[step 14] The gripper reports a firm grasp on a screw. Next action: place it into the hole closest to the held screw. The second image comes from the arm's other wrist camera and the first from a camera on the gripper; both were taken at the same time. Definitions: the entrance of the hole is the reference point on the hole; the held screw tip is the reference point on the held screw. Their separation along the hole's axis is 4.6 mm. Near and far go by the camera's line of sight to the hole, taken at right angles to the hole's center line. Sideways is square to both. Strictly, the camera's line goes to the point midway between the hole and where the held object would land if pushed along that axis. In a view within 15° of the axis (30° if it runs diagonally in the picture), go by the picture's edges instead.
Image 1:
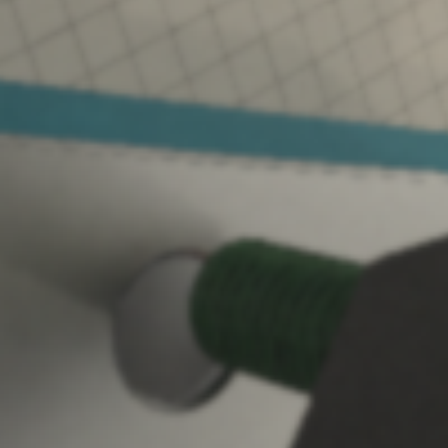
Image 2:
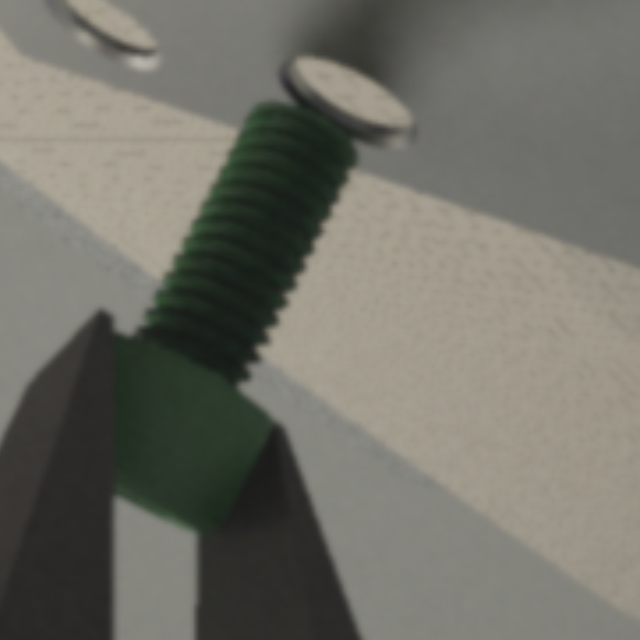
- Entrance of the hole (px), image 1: (183, 332)
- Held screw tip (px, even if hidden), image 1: (242, 303)
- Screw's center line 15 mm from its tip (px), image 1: (305, 321)
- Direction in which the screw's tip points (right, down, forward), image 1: [-0.69, -0.01, 0.72]
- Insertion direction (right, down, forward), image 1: [-0.72, -0.02, 0.69]
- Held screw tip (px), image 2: (305, 133)
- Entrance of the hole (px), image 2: (346, 105)
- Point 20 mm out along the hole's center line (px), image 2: (289, 212)
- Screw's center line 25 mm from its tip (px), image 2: (238, 267)
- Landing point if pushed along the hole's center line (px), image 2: (318, 110)
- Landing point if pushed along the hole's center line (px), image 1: (223, 297)
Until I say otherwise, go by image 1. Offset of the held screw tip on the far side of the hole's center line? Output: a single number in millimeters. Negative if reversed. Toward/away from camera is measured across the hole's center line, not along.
5.1
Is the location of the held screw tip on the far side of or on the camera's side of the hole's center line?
Far side
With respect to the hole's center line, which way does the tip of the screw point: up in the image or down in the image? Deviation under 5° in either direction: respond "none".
none
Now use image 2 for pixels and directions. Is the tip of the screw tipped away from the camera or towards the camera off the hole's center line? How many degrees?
1° away
